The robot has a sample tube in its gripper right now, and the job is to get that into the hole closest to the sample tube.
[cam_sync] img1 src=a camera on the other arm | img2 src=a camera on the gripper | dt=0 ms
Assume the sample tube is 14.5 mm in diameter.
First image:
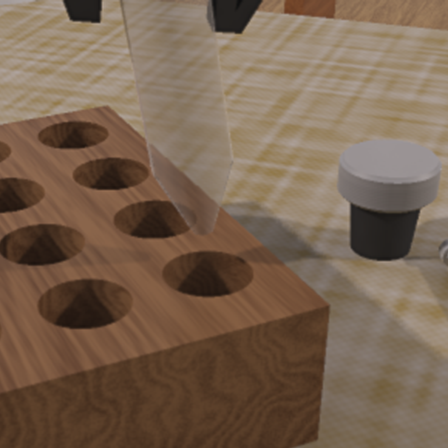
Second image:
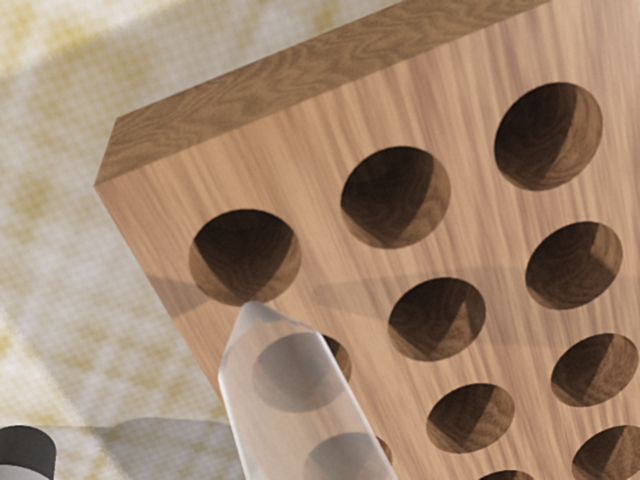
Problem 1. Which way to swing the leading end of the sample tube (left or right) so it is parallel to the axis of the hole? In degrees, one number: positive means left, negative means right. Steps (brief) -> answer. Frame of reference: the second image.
Leading end at (252, 311)
30 mm back along its center line: (313, 464)
If it were straight, that would be at (271, 468)
The difference has a component of 42.3 px right
At about 9.37 px/mm, that's 42.3 / 9.37 = 4.5 mm
Its rear end leans asin(4.5 / 30) = 9° that way, so its leading end points left
=> -9
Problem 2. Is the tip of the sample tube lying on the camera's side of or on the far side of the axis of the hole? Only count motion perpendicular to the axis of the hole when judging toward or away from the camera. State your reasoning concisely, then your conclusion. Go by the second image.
The second image: leading end at (252, 311), hole at (245, 259)
The first image: leading end at (203, 230), hole at (207, 273)
Let g be the gap along the axis, d the offset away from the second image's camera, and s the offset to the right in the second image
s ≈ 0.0 mm
In the second image it looks 7.5 mm out along the axis: 0.49 g + 0.87 d = 7.5
In the first image it looks 7.8 mm out along the axis: 0.87 g + 0.49 d - 0.09 s = 7.8
Solving: g = 6.0 mm, d = 5.2 mm
=> Far side
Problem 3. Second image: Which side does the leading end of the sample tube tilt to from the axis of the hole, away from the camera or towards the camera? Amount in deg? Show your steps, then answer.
If it were straight, the sample tube would be seen about 34° from end-on
It's seen about 36° from end-on
Its rear end leans 36 - 34 = 2° away from the camera, so its leading end points towards the camera
=> Towards, 2°
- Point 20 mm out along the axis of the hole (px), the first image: (208, 171)
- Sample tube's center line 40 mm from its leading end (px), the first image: (167, 11)
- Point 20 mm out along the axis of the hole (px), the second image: (255, 339)
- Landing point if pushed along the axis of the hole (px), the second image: (249, 289)
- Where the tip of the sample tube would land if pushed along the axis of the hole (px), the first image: (203, 259)
